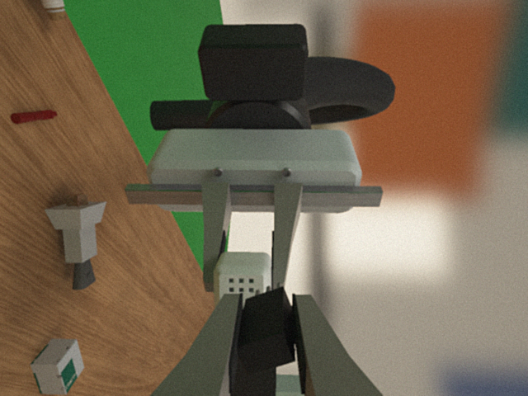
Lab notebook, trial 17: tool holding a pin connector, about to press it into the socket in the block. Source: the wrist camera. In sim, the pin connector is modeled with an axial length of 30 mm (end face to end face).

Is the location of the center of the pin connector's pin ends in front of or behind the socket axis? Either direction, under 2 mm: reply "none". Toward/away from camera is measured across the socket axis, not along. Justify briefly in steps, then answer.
Tip at [270, 292], socket at [240, 285]
Gap along the axis ≈ 14.3 mm
Pushed straight in, it lands at [271, 273]
Its miss has a component of 16.5 px toward the viewer
Scale that way ≈ 2.66 px/mm
Offset = 16.5 / 2.66 = 6.2 mm
=> in front
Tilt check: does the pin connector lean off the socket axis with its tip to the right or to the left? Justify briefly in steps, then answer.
Tip at [270, 292]
20 mm back along its center line: [267, 329]
If it were straight, that would be at [269, 330]
The difference has a component of 2.4 px to the left
At about 4.02 px/mm, that's 2.4 / 4.02 = 0.6 mm
Its rear end leans asin(0.6 / 20) = 2° that way, so its tip points to the right
=> right
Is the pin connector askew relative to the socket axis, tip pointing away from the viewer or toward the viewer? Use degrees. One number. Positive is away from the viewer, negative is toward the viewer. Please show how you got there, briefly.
If it were straight, the pin connector would be seen about 27° from end-on
It's seen about 26° from end-on
Its rear end leans 27 - 26 = 1° toward the viewer, so its tip points away from the viewer
=> 1
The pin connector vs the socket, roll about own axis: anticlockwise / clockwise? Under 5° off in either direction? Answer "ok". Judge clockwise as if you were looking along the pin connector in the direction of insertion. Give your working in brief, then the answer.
Across its tip, its midline runs from [258, 296] to [282, 288]
Matched to the socket, that would run from [257, 292] to [283, 293]
So it's rolled about 22° anticlockwise
=> anticlockwise
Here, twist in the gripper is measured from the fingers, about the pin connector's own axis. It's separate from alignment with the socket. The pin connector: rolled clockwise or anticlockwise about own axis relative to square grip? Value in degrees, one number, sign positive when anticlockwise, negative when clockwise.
22
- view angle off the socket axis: 27°
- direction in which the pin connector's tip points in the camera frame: [0.06, -0.19, 0.98]
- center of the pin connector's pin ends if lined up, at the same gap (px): [236, 306]
